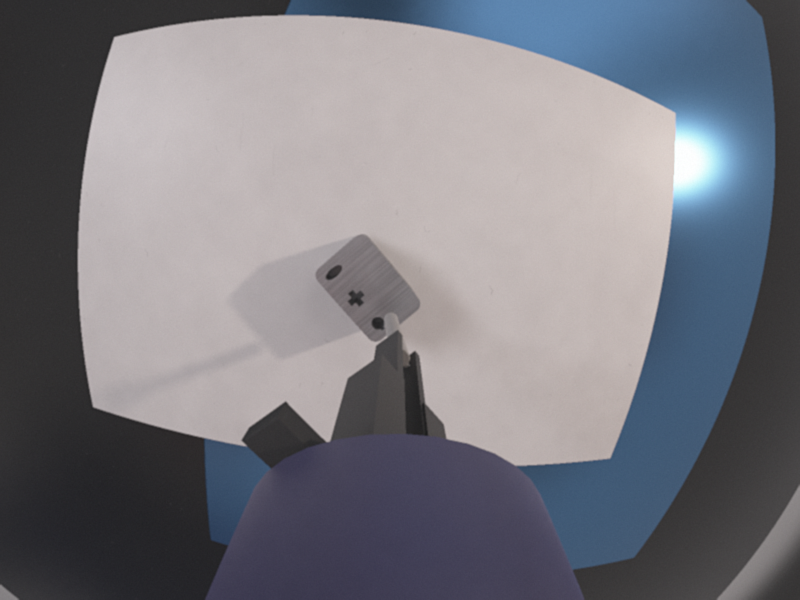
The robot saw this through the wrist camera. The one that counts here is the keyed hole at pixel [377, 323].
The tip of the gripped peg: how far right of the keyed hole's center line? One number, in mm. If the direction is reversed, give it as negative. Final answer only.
9.0

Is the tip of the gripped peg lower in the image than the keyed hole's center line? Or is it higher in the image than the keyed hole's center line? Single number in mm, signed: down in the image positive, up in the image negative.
-7.6

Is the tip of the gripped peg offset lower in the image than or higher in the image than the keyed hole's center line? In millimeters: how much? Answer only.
7.6 mm higher

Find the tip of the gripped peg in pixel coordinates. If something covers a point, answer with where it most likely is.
(390, 319)

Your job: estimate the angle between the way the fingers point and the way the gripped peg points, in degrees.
6

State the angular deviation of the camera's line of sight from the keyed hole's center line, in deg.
15

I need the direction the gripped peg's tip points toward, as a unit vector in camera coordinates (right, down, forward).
[-0.08, -0.19, 0.98]

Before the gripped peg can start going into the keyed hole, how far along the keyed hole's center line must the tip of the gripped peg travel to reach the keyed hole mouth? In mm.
Can't tell exactly when looking along the axis: about 0 to 24 mm. A side view would settle it.

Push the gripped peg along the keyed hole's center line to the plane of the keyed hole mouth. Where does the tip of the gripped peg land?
(389, 313)

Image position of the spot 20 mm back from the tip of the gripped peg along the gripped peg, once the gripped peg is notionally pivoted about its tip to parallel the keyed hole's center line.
(392, 326)
